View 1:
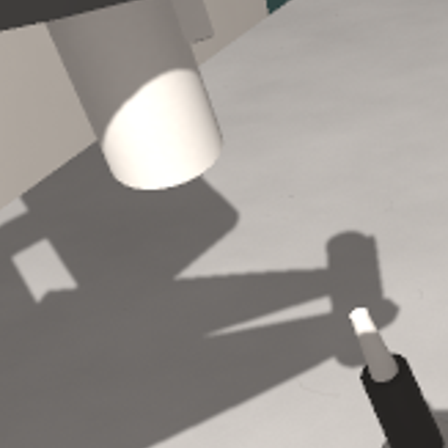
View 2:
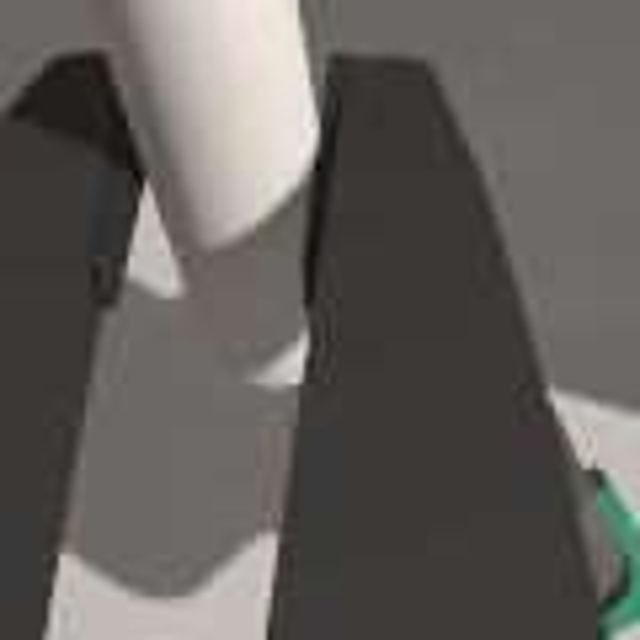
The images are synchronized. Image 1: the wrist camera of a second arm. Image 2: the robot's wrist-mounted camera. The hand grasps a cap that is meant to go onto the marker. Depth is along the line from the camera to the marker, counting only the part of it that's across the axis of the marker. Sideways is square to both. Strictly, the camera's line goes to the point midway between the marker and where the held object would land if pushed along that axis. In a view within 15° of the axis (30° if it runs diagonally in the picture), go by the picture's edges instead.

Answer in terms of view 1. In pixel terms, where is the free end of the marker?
(358, 313)

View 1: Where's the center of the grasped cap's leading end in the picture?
(167, 153)

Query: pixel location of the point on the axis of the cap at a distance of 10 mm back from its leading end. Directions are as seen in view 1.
(132, 65)

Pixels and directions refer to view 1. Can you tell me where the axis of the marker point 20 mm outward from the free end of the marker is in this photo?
(291, 164)

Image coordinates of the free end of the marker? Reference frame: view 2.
(430, 307)

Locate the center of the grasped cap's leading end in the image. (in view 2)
(276, 316)

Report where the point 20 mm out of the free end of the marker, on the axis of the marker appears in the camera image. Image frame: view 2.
(379, 216)

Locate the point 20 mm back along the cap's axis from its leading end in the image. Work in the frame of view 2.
(243, 191)

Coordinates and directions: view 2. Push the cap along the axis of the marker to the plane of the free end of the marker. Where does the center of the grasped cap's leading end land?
(349, 414)

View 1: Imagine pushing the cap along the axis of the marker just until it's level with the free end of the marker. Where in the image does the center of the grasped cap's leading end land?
(263, 333)

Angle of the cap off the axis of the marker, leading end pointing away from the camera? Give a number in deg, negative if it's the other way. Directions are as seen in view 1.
6

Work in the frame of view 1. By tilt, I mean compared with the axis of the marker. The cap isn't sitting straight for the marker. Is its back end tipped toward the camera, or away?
Toward

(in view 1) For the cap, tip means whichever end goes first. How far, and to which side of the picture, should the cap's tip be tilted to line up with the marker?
5° to the right

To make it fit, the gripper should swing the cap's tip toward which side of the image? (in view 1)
Right

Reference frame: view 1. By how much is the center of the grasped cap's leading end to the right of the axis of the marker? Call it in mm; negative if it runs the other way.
-9.8

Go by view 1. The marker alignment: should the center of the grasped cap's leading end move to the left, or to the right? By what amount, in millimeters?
Right, 9.8 mm
